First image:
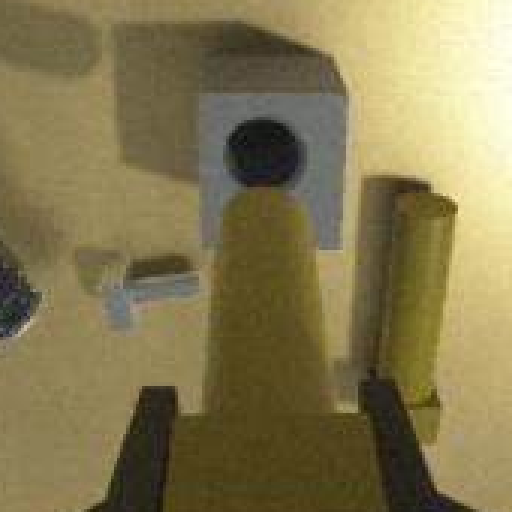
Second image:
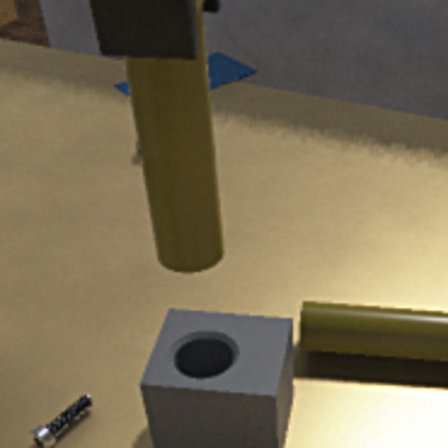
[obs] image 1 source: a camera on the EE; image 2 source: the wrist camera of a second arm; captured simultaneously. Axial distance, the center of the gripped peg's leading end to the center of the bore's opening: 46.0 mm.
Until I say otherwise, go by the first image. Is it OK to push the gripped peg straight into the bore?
Yes. It's lined up and straight, so slide it straight in.
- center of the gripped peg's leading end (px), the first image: (263, 229)
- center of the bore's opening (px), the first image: (261, 157)
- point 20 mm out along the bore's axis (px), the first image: (262, 185)
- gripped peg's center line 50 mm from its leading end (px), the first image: (267, 356)
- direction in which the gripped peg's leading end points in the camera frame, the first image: [0.00, -0.47, 0.88]
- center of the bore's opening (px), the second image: (203, 354)
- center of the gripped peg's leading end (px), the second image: (190, 252)
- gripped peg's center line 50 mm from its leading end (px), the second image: (172, 108)
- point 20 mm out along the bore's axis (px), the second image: (198, 312)
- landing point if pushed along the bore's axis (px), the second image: (203, 354)
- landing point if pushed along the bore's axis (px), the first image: (261, 158)
